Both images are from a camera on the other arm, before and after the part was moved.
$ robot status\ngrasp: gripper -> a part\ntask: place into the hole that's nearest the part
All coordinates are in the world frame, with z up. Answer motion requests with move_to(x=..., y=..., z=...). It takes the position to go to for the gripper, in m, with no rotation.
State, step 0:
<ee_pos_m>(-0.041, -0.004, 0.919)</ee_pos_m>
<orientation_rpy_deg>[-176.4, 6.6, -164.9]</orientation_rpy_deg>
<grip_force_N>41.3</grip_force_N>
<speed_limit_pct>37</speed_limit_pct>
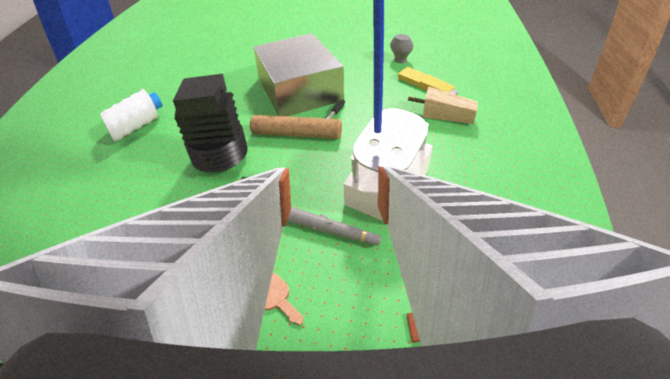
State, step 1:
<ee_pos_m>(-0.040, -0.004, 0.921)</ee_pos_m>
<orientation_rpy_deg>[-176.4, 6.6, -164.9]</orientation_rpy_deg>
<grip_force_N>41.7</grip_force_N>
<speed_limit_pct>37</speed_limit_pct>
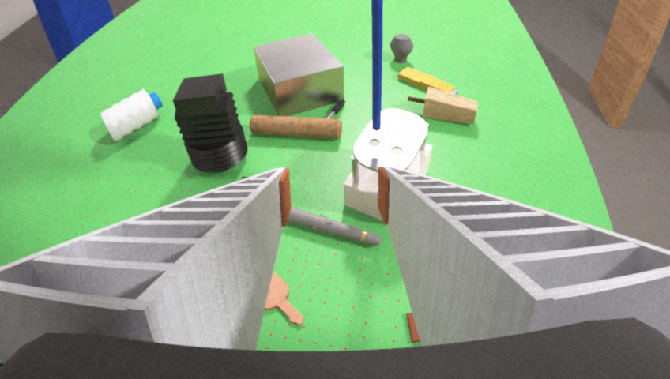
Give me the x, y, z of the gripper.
(-0.040, -0.004, 0.921)

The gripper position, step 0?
(-0.041, -0.004, 0.919)

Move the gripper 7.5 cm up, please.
move_to(x=-0.040, y=-0.004, z=0.996)
